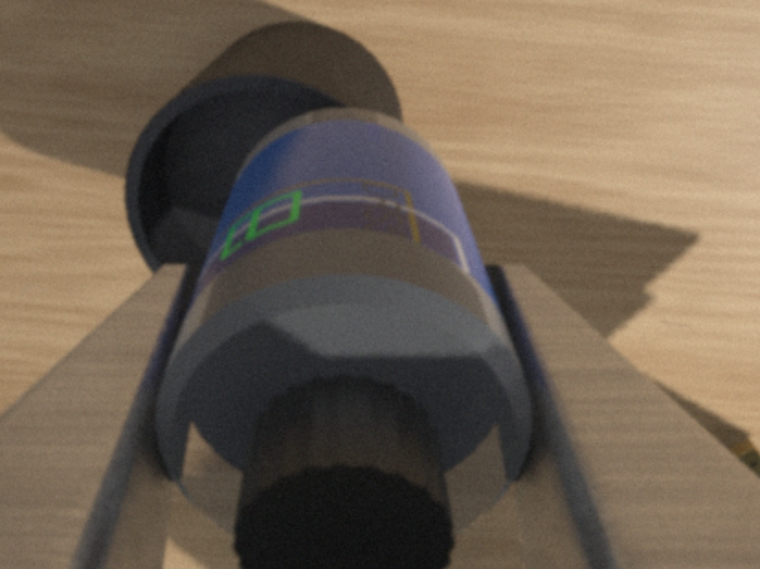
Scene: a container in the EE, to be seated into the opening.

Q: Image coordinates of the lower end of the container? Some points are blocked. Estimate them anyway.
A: [343, 215]
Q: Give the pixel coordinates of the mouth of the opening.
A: [262, 217]
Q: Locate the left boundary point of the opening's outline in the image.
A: [139, 178]
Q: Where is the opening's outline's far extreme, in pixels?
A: [234, 318]
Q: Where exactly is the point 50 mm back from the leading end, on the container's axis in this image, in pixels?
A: [343, 392]
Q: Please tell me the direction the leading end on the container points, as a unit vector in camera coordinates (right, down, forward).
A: [0.00, -0.50, 0.87]
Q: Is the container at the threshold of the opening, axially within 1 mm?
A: No
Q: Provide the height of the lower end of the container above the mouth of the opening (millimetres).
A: 5 mm
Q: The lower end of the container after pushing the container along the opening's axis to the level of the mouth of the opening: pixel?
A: [346, 203]
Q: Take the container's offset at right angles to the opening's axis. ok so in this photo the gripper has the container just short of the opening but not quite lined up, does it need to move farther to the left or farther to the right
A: farther to the left
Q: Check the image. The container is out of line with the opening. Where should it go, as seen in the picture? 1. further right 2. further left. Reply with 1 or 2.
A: 2
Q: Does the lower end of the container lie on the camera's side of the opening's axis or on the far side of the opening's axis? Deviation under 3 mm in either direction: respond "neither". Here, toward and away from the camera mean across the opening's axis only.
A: Camera's side
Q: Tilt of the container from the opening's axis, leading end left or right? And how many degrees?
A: Left, 4 degrees
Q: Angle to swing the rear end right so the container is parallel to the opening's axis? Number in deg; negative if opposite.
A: -4
